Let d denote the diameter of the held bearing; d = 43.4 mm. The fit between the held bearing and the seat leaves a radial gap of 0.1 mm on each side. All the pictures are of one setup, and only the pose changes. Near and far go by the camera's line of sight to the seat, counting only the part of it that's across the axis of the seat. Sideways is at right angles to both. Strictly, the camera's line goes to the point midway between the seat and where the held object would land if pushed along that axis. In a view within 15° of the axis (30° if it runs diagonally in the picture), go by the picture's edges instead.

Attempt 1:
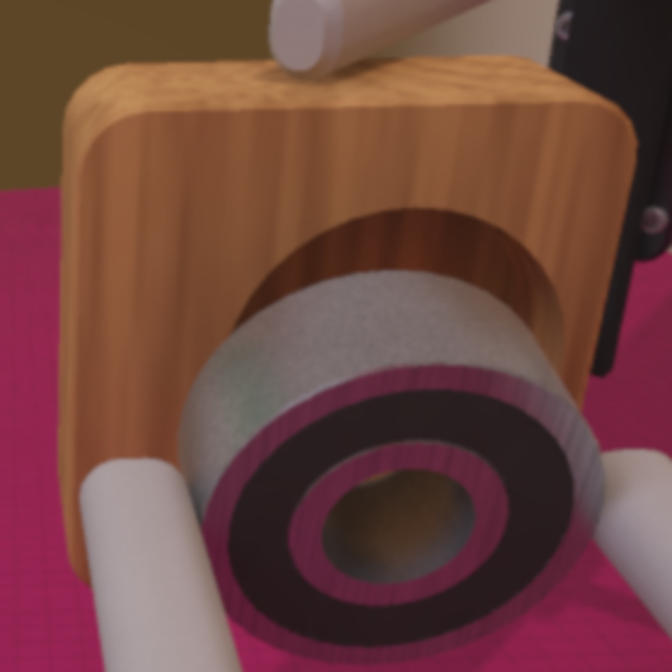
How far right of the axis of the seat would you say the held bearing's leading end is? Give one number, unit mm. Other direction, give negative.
-8
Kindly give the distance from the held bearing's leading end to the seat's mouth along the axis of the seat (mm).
15

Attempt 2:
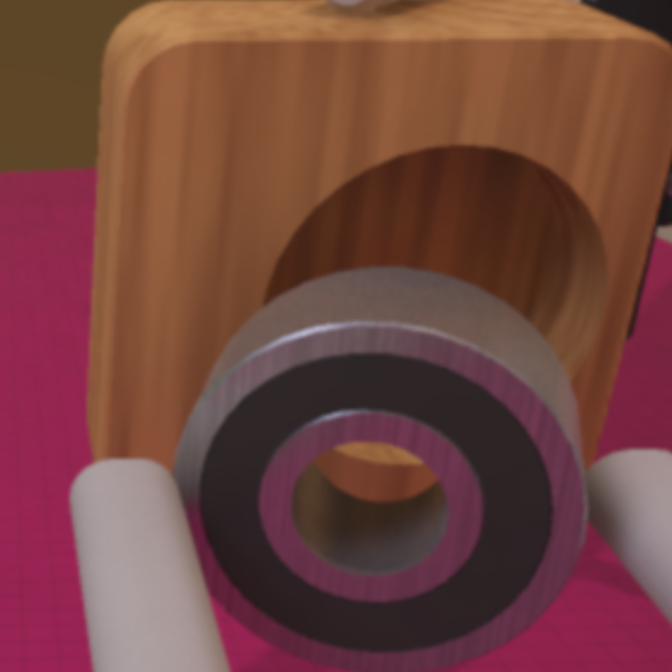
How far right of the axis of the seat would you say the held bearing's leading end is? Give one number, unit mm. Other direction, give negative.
-10
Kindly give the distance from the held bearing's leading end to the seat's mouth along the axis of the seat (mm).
17

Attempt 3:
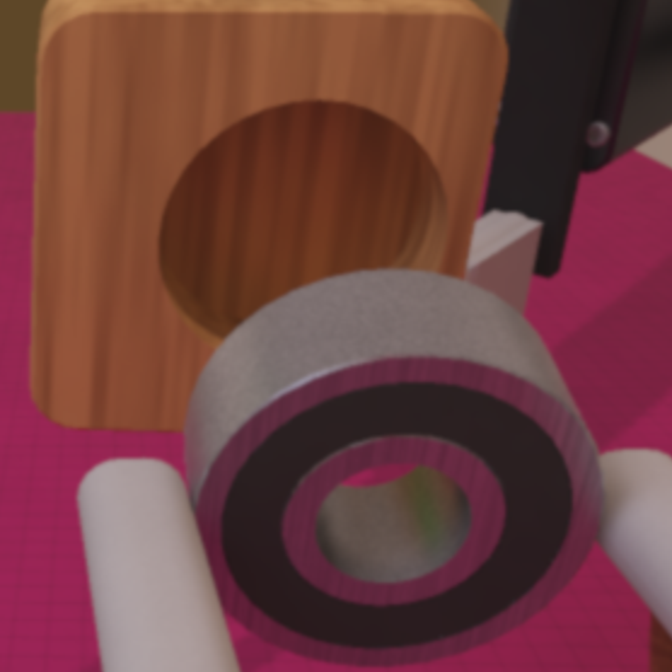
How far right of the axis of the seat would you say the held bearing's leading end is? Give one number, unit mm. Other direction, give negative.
-1
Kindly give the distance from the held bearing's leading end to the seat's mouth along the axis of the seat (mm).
56

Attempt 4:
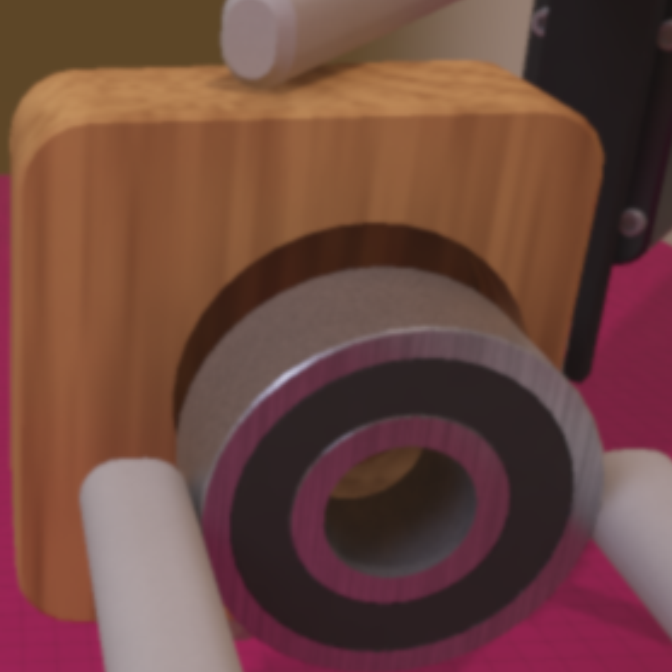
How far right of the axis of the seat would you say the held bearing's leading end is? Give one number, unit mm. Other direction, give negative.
-2
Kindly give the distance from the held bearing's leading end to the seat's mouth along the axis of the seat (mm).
7

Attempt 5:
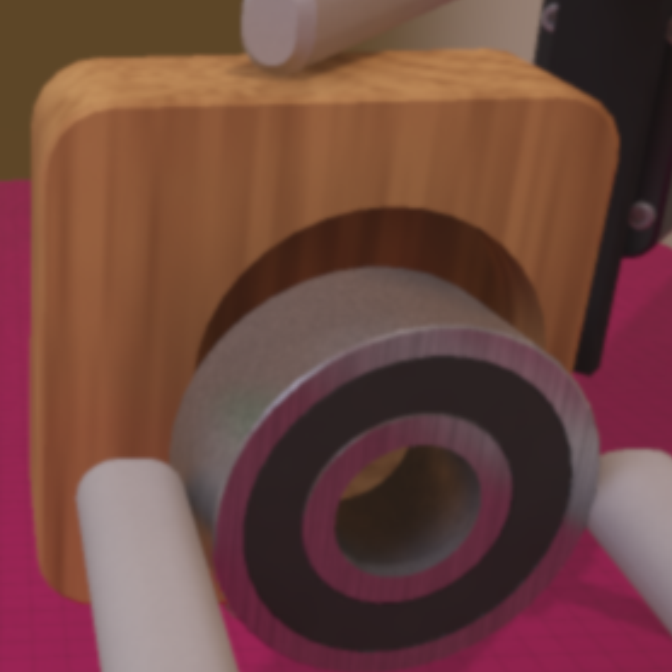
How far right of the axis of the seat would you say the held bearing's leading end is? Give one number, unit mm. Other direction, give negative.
-6
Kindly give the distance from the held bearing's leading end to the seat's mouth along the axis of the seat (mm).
10

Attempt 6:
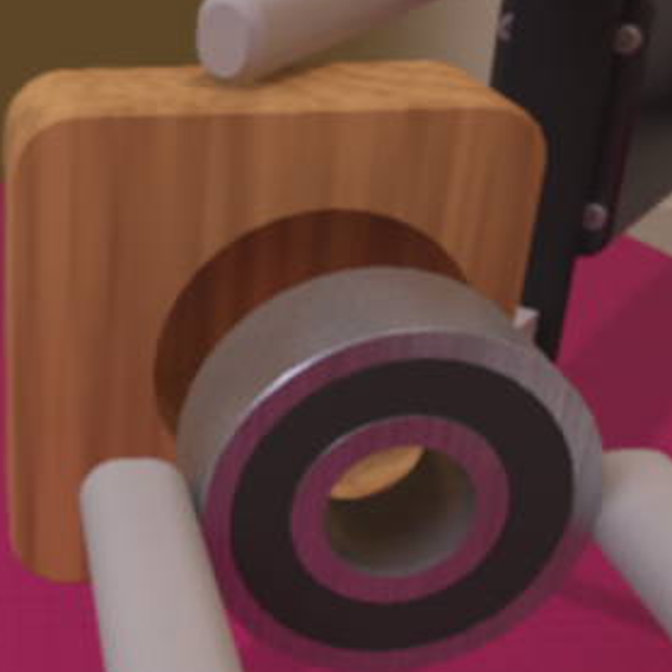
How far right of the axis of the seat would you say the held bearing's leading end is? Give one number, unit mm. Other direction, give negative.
0
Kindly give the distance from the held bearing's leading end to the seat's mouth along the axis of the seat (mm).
21
